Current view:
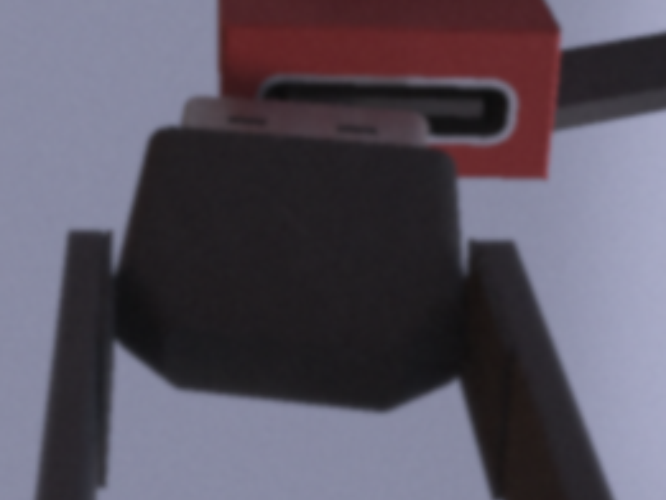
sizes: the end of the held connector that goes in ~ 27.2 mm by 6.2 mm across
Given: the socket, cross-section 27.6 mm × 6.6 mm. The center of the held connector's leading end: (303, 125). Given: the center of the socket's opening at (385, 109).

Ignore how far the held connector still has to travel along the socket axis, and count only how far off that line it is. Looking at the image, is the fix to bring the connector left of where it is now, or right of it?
The fix is to bring it right.

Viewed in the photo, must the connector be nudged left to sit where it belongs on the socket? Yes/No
No

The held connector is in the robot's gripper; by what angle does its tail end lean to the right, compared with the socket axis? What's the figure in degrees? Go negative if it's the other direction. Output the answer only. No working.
-7

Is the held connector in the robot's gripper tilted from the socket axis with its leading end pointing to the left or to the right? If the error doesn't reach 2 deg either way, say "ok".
Right

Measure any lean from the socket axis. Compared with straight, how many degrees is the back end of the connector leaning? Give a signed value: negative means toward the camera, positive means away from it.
+5°

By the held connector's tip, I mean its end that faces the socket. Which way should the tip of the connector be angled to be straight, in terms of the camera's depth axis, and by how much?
Away from the camera, 5°
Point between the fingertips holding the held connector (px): (286, 303)
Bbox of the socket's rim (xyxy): [262, 80, 509, 138]
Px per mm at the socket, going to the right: 9.0
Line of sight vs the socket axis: 27 deg
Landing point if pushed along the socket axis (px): (302, 118)
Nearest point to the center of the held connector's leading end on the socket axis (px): (386, 116)
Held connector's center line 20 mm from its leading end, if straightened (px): (315, 217)
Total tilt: 9 deg
